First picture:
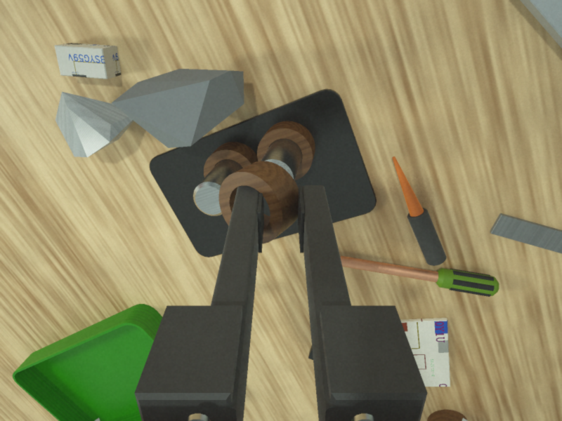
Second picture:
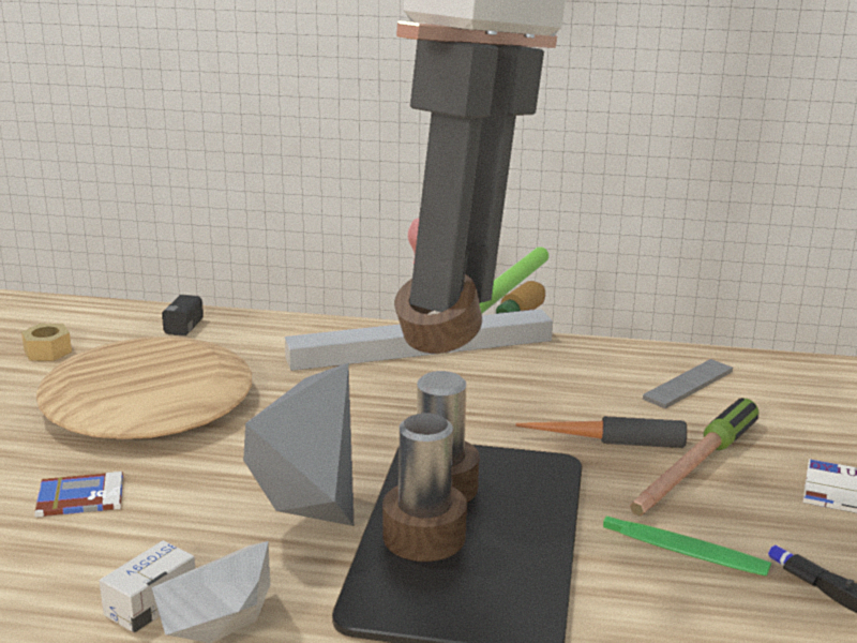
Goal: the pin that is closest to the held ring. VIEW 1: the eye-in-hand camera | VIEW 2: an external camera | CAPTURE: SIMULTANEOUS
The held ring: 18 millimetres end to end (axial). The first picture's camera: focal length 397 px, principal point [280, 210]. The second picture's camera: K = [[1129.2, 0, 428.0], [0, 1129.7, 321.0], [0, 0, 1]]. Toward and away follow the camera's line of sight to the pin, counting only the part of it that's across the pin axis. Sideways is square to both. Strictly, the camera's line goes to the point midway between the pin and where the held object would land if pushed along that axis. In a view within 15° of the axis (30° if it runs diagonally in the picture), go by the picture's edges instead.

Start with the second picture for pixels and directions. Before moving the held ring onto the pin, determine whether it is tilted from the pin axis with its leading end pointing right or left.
right
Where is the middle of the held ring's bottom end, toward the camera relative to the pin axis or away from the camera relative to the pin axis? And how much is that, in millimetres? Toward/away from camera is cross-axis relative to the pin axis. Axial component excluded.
away, 4 mm
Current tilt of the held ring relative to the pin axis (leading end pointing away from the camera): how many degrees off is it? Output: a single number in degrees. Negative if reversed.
18.0
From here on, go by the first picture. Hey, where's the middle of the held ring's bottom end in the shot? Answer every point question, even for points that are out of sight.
[269, 195]
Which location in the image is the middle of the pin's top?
[273, 179]
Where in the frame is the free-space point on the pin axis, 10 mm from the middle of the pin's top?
[269, 186]
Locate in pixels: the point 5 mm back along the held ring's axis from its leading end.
[264, 199]
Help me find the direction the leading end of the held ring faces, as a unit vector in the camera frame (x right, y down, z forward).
[0.52, -0.38, 0.76]
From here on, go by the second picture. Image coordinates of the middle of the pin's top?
[441, 379]
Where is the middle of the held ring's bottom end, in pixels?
[442, 325]
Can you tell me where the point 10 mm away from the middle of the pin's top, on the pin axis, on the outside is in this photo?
[442, 360]
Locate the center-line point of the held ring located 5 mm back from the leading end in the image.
[440, 317]
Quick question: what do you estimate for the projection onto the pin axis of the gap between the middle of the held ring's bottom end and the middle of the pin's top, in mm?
26 mm
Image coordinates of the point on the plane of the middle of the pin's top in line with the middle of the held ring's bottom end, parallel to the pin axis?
[441, 376]
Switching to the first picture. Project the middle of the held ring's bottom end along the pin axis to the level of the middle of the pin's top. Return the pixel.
[278, 176]
